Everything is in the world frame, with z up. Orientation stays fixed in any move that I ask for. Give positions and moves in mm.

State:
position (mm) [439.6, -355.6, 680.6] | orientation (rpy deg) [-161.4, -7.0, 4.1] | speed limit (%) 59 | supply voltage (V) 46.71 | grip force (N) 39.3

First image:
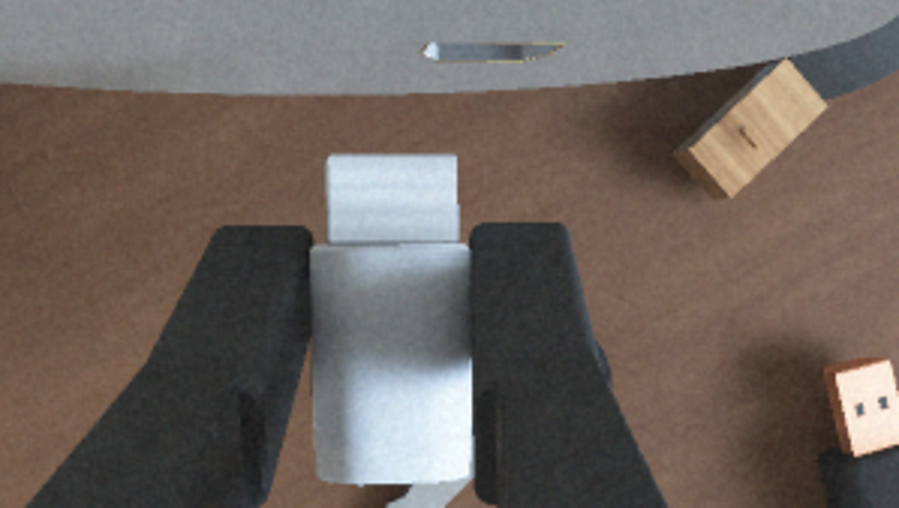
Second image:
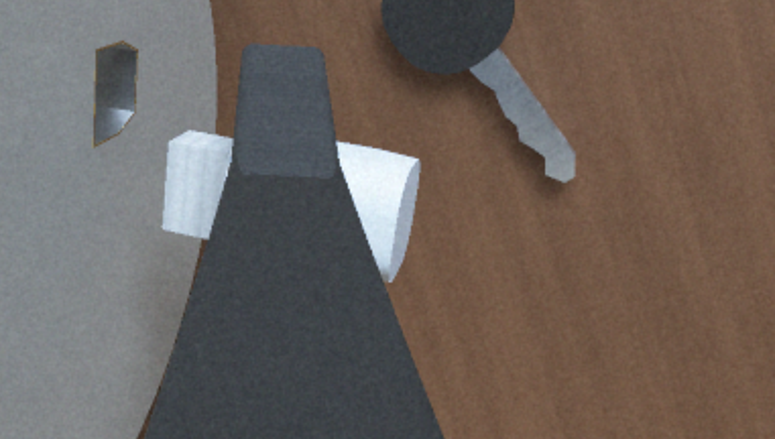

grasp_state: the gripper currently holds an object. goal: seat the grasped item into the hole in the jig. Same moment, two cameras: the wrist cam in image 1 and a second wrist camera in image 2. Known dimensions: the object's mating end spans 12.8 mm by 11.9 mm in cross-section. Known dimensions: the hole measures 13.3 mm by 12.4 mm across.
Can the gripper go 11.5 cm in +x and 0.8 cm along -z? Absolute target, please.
[554.6, -355.6, 672.6]
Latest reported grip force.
39.3 N
